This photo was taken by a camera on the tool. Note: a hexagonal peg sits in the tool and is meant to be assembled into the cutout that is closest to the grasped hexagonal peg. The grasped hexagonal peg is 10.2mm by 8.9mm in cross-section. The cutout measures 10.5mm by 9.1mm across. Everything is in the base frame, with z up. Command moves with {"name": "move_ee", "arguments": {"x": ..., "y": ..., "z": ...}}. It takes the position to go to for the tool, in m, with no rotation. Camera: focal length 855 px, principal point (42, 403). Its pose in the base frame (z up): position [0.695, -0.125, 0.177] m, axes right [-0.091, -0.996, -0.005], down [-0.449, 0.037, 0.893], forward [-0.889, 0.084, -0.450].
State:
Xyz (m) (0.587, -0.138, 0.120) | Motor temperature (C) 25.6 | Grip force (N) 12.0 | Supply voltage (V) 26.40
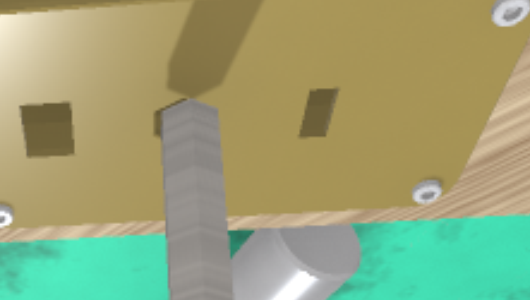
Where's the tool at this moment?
(0.587, -0.138, 0.120)

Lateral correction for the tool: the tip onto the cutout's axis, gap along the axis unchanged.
{"name": "move_ee", "arguments": {"x": 0.581, "y": -0.138, "z": 0.120}}
